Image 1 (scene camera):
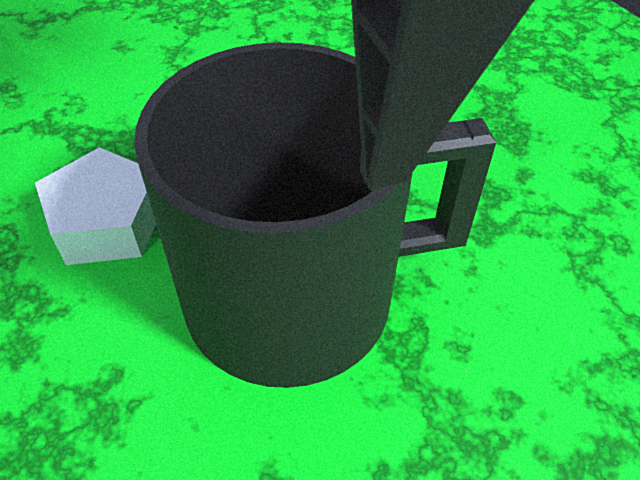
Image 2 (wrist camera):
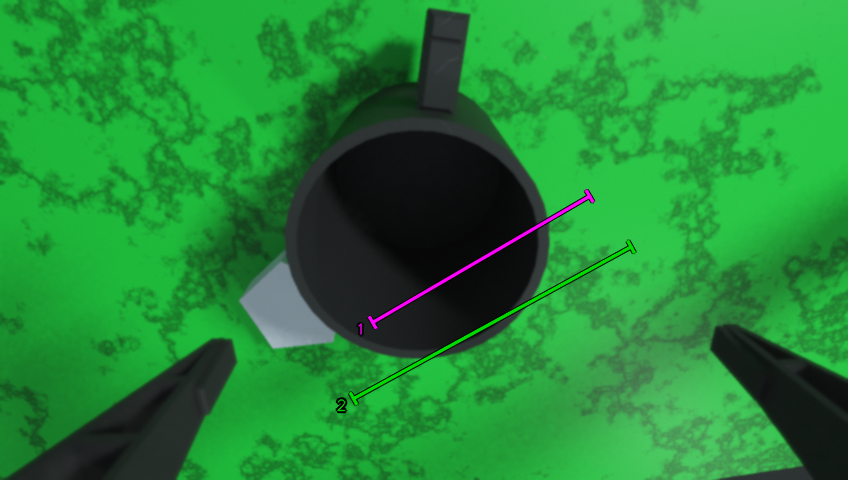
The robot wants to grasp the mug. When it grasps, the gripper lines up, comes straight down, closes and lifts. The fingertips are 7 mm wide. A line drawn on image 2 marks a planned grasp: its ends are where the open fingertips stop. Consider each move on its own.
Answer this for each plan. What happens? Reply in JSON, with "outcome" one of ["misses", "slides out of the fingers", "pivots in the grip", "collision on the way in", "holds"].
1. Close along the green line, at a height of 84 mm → {"outcome": "slides out of the fingers"}
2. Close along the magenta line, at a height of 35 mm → {"outcome": "slides out of the fingers"}
